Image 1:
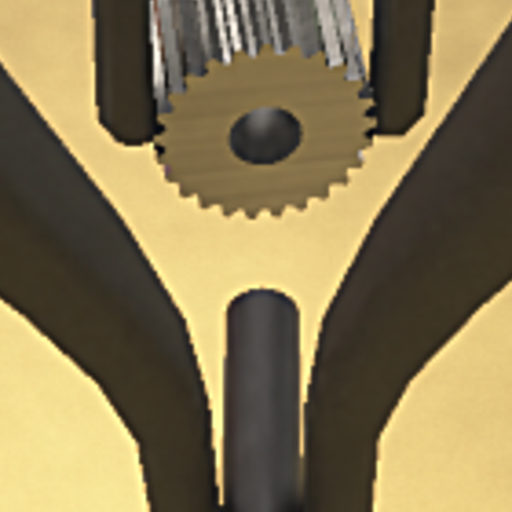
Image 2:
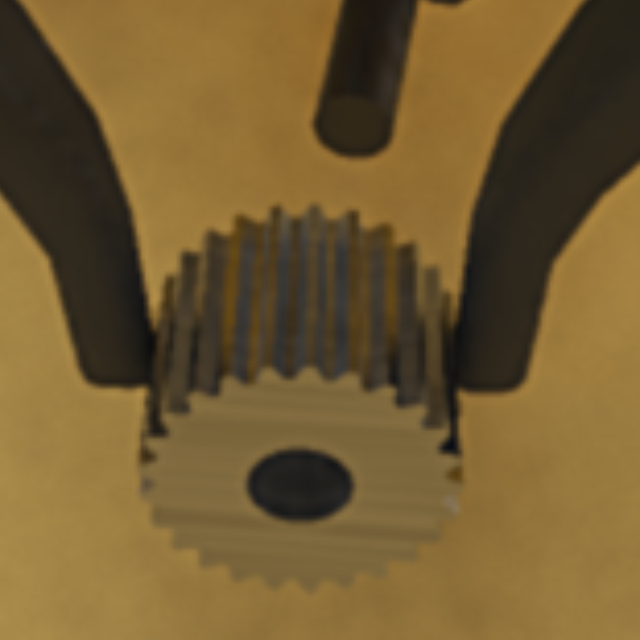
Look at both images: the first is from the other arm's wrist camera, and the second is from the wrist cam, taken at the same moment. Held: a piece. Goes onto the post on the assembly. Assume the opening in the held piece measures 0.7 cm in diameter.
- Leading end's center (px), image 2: (305, 322)
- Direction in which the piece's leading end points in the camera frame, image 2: [0.03, -0.71, 0.70]
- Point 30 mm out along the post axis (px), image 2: (291, 415)
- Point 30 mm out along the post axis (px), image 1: (262, 104)
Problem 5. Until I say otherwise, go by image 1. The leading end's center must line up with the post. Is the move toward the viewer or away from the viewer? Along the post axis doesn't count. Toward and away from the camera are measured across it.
Away
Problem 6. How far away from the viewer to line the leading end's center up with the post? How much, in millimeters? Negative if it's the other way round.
+1.7
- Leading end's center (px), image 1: (265, 136)
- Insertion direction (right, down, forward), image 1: [0.01, 0.79, -0.61]
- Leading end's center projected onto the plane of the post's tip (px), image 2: (351, 111)
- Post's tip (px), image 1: (262, 316)
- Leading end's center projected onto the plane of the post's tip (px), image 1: (265, 302)
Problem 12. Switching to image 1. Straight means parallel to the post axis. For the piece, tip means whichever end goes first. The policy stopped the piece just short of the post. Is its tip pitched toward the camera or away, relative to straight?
Its tip is pitched away from the camera.
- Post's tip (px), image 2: (352, 128)
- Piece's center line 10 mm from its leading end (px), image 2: (302, 422)
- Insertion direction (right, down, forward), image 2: [0.16, -0.76, 0.62]
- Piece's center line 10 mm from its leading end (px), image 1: (252, 65)
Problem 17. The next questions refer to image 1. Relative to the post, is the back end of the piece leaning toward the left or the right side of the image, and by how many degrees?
Toward the left side, 7 degrees
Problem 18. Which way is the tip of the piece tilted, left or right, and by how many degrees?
Right, 7 degrees
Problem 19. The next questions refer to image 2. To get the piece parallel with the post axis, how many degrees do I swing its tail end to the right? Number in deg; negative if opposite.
-7
